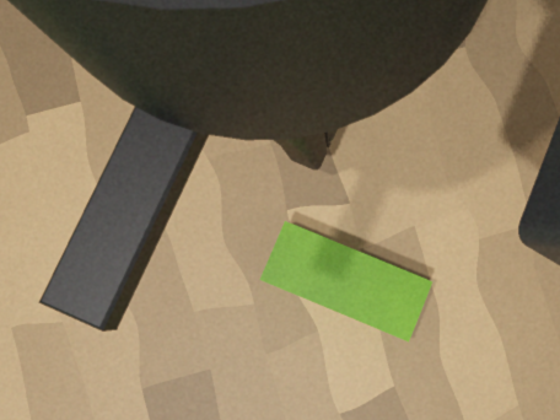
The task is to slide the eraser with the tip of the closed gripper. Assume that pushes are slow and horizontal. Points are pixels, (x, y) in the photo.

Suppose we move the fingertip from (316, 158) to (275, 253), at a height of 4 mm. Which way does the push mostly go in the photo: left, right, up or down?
down

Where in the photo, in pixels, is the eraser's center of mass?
(346, 281)

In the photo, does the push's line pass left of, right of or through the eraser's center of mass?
Left of it

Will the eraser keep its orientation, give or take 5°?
No
